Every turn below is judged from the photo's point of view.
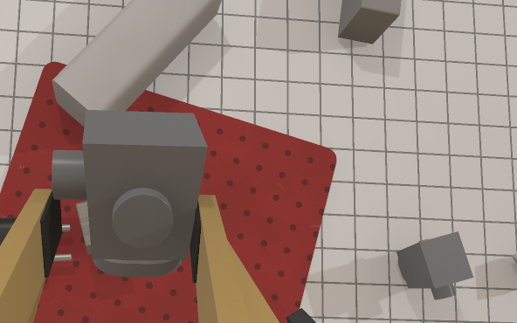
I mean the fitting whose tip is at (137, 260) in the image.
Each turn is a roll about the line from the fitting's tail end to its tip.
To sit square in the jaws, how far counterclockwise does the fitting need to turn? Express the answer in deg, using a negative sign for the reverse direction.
-4

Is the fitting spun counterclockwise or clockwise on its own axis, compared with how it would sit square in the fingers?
counterclockwise
